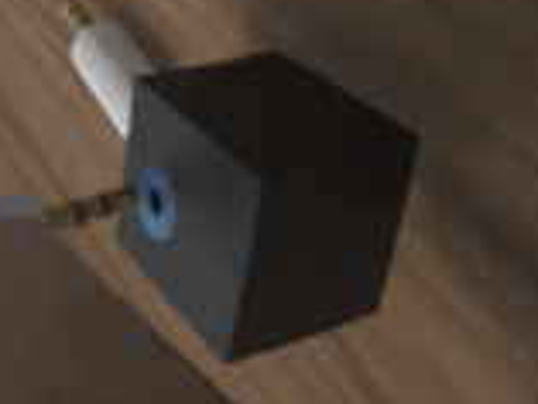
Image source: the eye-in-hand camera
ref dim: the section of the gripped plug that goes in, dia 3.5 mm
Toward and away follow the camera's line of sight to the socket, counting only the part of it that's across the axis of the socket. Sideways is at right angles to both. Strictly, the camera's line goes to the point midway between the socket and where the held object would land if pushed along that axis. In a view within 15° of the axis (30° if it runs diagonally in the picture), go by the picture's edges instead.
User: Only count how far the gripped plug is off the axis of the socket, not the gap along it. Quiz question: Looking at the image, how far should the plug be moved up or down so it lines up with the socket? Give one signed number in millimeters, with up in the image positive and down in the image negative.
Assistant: -1.4 mm
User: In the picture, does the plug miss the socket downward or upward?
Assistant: It misses upward in the picture.
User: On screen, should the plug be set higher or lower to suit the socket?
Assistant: lower
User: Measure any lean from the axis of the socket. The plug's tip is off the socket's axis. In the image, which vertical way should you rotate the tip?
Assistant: Down
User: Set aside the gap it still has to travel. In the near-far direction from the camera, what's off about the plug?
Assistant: It's too far from the camera.
